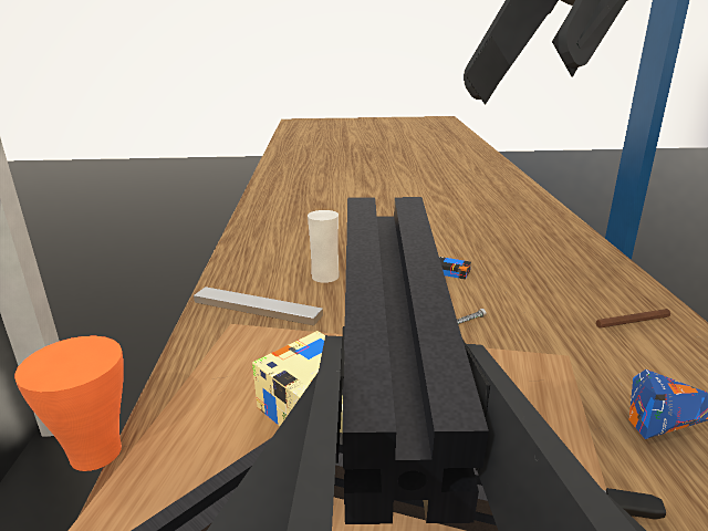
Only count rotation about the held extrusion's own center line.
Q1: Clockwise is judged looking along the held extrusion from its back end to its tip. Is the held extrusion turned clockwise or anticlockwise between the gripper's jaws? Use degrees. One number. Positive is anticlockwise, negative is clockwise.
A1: 4

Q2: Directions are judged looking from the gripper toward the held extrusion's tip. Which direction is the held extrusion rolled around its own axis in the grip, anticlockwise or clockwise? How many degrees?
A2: 4 degrees anticlockwise

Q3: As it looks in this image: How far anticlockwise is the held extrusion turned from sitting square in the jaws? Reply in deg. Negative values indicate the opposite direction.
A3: 4

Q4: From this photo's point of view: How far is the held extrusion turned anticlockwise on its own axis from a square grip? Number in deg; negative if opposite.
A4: 4

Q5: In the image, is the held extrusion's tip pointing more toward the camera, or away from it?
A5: Away
